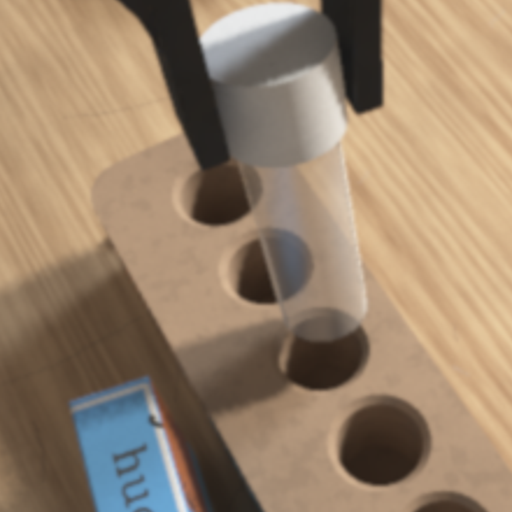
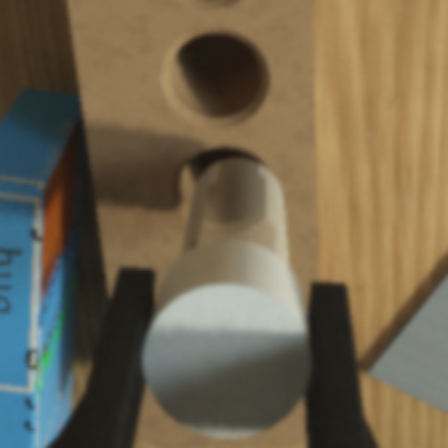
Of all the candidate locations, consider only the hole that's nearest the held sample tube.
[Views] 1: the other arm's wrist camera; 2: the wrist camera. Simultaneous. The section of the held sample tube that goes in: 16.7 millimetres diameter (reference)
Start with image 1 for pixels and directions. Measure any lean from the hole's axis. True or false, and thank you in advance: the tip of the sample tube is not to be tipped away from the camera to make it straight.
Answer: False
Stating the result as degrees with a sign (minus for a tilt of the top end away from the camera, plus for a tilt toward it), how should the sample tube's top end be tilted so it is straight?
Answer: +11°
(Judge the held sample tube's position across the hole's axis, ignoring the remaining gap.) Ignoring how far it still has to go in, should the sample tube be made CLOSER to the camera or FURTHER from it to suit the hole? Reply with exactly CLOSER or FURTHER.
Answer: CLOSER
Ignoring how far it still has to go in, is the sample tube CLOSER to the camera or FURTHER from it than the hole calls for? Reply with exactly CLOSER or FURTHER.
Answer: FURTHER
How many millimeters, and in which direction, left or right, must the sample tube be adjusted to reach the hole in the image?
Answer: 2 mm, left
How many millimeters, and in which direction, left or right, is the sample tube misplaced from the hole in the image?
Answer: 2 mm, right
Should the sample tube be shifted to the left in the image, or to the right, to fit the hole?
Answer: It should be shifted to the left.
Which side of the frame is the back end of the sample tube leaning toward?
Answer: Left
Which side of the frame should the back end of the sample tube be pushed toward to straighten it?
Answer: Right
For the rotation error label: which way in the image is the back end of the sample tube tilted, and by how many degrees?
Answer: Left, 3°
